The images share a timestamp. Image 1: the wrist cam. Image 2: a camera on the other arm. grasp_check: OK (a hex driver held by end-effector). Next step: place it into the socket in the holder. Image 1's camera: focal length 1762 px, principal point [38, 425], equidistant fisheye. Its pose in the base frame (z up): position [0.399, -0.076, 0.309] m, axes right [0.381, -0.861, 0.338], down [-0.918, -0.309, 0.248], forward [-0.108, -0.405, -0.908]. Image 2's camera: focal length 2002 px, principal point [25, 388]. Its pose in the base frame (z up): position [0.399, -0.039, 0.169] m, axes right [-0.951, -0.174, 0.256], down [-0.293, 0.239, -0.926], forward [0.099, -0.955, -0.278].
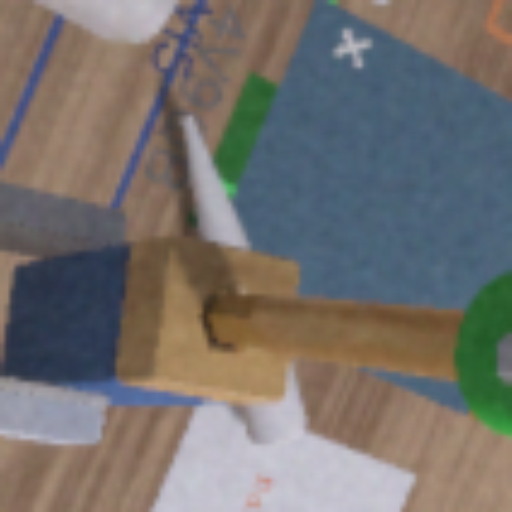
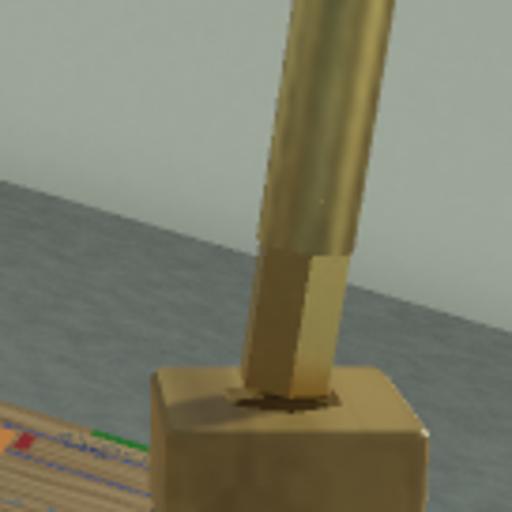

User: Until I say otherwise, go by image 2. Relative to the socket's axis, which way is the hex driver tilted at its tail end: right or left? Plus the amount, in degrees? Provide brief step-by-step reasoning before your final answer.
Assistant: Leading end at [282, 389]
20 mm back along its center line: [329, 92]
If it were straight, that would be at [291, 88]
The difference has a component of 37.8 px right
At about 15.73 px/mm, that's 37.8 / 15.73 = 2.4 mm
Its tail end leans asin(2.4 / 20) = 7° that way, so its leading end points left
Answer: Right, 7°
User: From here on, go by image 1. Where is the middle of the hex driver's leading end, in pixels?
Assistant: [231, 318]
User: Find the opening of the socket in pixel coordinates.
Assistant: [229, 319]
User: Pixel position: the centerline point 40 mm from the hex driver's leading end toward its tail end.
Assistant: [434, 342]
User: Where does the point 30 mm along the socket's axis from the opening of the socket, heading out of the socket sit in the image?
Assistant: [388, 303]
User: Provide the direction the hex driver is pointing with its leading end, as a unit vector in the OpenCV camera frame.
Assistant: [-0.37, -0.11, 0.92]
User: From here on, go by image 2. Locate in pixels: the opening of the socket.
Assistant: [282, 397]
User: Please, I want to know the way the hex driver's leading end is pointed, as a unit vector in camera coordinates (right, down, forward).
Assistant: [-0.12, 0.95, 0.29]
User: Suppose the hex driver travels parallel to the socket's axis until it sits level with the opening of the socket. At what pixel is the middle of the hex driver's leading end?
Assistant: [281, 396]
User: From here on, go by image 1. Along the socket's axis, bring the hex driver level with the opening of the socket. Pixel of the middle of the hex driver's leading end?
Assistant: [229, 319]
